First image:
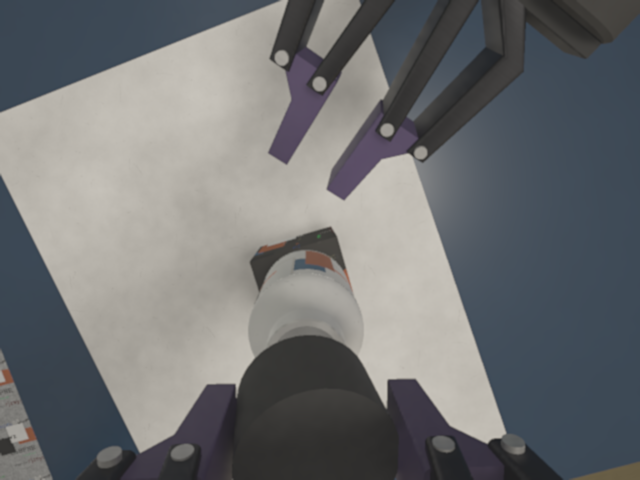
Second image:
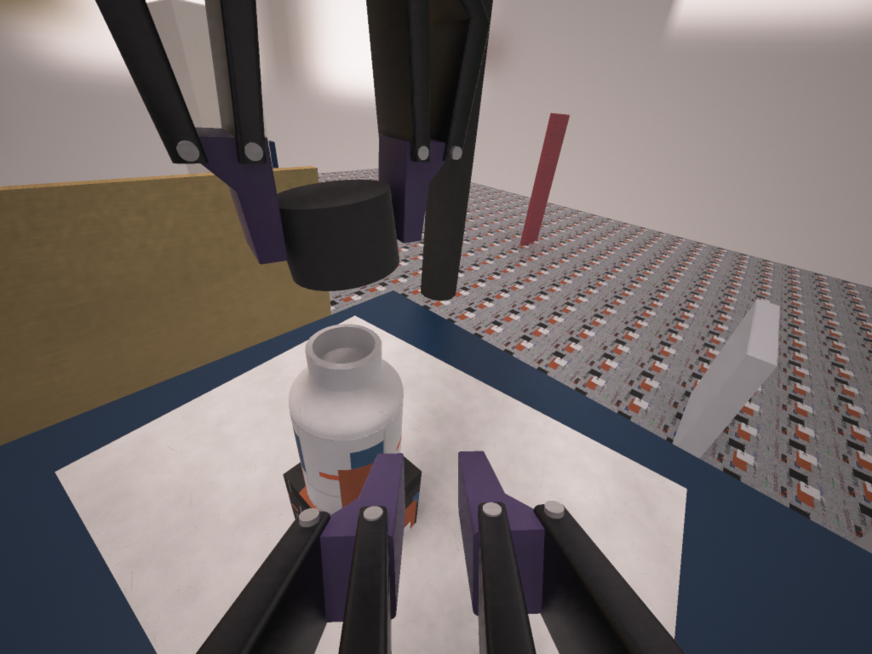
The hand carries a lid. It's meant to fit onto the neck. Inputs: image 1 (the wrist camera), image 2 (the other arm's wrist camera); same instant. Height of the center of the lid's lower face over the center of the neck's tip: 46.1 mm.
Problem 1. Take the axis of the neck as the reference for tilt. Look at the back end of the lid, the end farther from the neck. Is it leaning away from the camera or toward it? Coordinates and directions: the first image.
Away
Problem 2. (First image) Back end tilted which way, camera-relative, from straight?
Away from the camera.
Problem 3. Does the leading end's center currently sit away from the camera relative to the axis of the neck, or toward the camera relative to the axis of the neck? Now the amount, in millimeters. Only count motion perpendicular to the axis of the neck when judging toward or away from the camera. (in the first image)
toward, 9 mm
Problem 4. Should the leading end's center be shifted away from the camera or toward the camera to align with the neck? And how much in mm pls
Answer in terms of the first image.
away, 9 mm
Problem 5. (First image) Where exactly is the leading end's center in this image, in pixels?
(304, 395)
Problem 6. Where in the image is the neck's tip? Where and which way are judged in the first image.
(306, 359)
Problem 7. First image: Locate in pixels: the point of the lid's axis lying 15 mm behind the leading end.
(311, 426)
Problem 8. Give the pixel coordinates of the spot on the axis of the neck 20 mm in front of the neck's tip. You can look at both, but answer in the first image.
(306, 381)
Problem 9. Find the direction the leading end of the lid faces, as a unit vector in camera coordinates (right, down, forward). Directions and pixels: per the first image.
[-0.16, -0.21, 0.96]
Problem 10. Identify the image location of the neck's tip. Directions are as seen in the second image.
(344, 343)
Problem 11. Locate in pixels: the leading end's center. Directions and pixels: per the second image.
(347, 266)
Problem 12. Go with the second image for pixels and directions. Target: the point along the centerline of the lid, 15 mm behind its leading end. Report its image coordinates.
(339, 231)
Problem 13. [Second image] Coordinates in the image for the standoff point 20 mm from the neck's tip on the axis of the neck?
(341, 310)
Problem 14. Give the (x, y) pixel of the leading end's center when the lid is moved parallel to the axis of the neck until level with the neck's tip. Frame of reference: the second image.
(352, 353)
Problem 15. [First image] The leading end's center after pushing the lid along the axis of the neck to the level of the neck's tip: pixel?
(304, 340)
